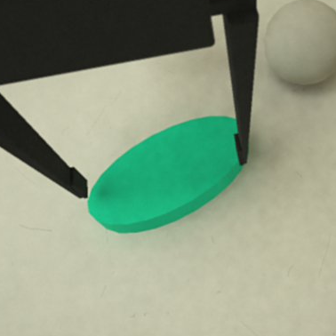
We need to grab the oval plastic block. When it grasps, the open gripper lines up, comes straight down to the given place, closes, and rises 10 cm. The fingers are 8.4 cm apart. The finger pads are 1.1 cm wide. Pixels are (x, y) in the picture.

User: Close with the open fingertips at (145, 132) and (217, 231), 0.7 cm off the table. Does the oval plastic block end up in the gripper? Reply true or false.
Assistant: true
